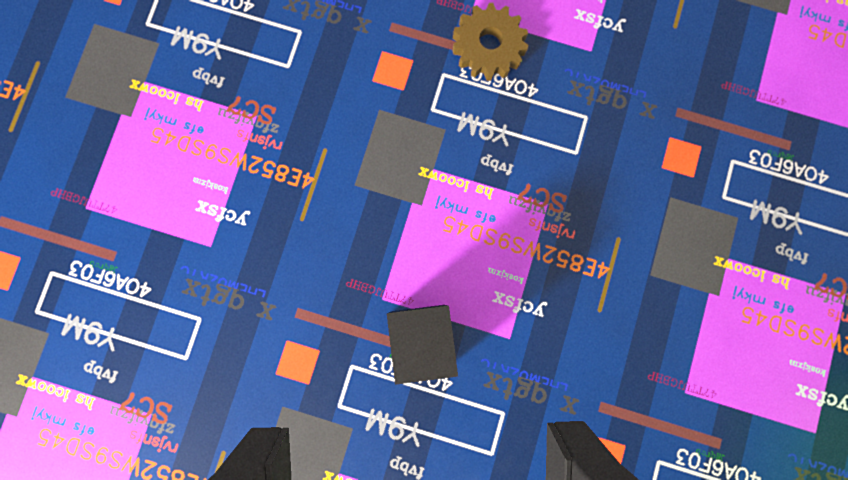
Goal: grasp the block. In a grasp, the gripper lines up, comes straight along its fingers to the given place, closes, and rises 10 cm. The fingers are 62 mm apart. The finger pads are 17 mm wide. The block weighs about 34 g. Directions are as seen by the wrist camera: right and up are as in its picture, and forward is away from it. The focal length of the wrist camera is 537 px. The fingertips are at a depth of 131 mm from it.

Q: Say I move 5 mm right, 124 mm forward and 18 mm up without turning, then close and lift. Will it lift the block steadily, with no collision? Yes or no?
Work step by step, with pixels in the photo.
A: Open fingertips: (366, 315) and (496, 313)
Their height above the table: 26 mm
Way in: clear.
The fingers overlap it by 21 mm from their tips.
Width at the pads: 27 mm
Once gripped, the pads press on it head-on.
Weight: about 34 g
Center of mass: (421, 340)
The pads can hold that.
Answer: Yes
